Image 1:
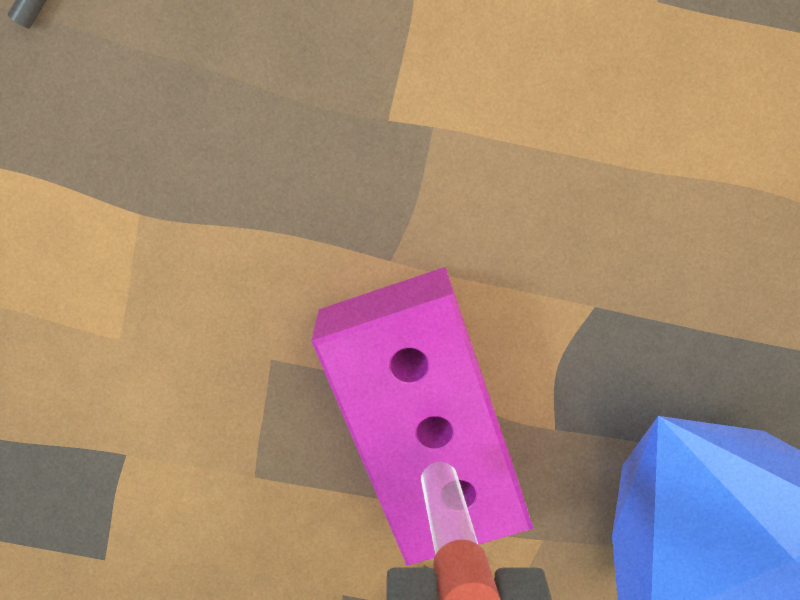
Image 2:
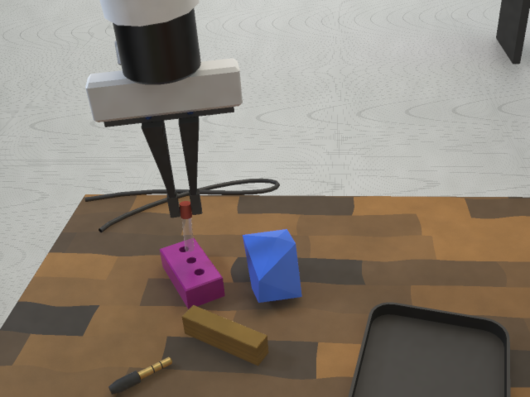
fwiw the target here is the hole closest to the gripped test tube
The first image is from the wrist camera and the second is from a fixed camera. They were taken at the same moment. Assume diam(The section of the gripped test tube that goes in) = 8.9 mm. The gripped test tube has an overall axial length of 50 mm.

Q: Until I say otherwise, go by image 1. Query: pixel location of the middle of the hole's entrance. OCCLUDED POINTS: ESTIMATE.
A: (434, 433)
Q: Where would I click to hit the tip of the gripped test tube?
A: (438, 476)
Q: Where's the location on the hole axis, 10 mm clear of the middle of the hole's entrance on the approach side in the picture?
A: (437, 453)
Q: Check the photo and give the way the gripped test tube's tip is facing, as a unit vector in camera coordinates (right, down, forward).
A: [-0.05, -0.23, 0.97]
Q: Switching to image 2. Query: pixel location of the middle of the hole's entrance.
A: (191, 260)
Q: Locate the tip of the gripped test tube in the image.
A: (189, 249)
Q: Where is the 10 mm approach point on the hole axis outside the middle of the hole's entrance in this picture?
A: (190, 252)
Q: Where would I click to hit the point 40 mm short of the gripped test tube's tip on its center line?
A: (186, 212)
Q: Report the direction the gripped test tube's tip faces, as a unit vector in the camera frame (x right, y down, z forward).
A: [0.03, 0.90, 0.44]
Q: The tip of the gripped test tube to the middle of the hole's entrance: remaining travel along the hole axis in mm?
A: 15.2 mm
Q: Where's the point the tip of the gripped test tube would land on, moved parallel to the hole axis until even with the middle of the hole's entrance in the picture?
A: (191, 262)
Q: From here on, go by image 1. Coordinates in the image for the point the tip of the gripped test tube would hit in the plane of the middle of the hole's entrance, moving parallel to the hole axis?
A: (434, 443)
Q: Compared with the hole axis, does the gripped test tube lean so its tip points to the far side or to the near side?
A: Far side
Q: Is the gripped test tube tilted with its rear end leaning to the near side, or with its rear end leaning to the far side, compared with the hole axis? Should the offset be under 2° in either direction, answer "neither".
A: Near side
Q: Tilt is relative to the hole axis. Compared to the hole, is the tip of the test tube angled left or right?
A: Left.
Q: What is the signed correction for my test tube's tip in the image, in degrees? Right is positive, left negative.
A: 3°
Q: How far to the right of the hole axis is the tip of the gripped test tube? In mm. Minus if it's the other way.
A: -0.4
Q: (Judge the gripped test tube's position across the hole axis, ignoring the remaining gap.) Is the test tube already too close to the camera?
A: No
